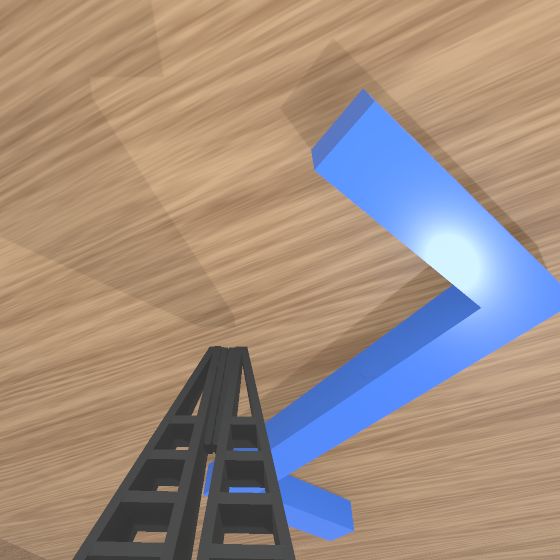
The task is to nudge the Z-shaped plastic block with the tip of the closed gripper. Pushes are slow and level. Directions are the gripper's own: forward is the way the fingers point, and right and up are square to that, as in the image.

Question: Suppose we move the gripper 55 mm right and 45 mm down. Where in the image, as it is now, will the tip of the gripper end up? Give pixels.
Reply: [375, 431]

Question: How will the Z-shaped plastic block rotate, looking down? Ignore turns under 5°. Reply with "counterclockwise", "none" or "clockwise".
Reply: none
